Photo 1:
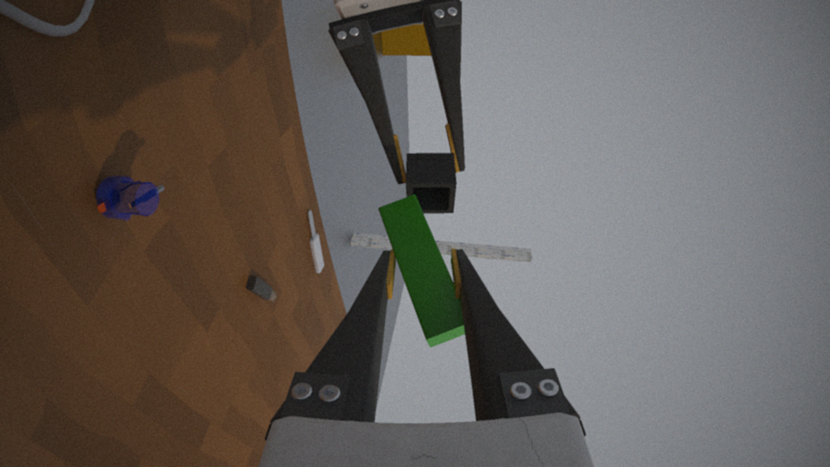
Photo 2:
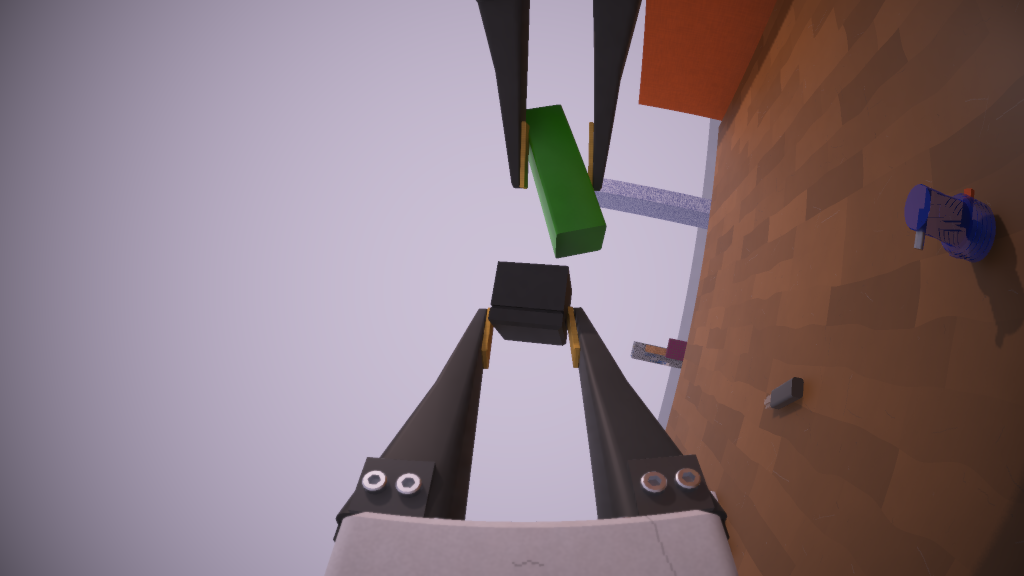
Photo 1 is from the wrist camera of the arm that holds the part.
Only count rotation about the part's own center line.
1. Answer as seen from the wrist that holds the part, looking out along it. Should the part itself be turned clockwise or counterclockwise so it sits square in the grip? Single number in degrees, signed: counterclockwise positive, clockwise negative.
-6

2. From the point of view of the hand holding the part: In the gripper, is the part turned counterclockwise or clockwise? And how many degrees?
6 degrees counterclockwise

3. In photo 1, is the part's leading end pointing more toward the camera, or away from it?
away

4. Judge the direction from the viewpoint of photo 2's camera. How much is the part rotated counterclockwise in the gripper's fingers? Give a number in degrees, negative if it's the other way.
-6
